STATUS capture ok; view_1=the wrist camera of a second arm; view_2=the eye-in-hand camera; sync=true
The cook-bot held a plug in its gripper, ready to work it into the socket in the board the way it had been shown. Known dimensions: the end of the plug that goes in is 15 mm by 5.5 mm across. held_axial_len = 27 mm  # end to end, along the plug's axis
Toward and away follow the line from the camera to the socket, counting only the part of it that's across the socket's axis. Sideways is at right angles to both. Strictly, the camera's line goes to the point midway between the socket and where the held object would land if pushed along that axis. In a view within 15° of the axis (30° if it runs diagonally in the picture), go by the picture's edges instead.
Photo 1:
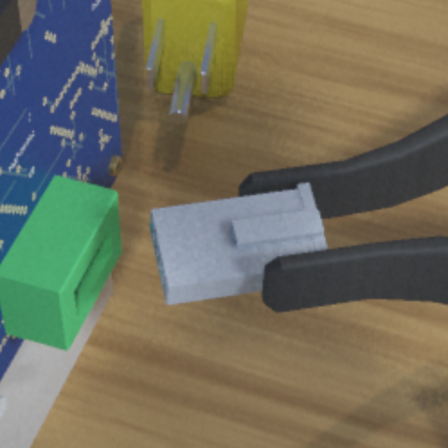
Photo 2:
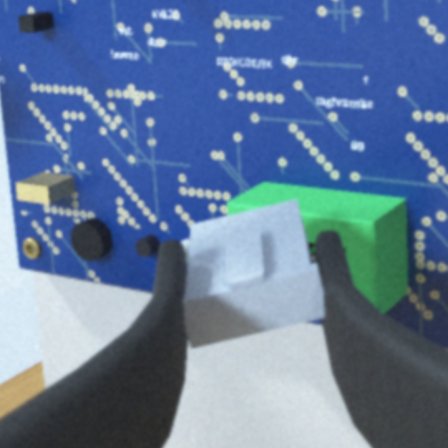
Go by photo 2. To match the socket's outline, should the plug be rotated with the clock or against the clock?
with
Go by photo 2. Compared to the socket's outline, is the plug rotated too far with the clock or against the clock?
against
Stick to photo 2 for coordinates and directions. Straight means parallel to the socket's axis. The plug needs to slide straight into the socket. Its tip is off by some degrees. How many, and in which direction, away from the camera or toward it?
26 degrees, away from the camera.
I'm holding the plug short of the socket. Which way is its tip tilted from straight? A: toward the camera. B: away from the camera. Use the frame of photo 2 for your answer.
B
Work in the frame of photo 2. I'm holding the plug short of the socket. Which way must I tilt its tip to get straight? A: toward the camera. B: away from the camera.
A
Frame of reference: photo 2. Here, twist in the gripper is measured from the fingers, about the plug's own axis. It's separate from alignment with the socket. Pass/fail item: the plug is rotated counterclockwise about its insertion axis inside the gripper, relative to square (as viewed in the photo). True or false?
True
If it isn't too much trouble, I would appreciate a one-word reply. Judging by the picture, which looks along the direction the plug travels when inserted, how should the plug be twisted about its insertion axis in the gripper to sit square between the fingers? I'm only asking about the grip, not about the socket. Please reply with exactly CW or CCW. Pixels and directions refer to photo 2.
CW
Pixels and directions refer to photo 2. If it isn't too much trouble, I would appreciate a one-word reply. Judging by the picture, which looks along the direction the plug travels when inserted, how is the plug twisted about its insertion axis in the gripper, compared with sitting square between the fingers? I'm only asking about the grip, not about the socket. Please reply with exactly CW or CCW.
CCW
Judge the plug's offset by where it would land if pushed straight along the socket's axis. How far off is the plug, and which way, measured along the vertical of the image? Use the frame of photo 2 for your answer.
7.6 mm toward the top
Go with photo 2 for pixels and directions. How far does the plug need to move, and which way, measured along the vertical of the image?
7.6 mm toward the bottom
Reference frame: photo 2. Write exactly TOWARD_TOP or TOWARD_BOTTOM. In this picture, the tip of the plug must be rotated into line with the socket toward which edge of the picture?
TOWARD_BOTTOM
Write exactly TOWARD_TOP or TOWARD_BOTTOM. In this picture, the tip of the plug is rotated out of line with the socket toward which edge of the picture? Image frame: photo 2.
TOWARD_TOP
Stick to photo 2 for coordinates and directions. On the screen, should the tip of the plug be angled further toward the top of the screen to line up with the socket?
No
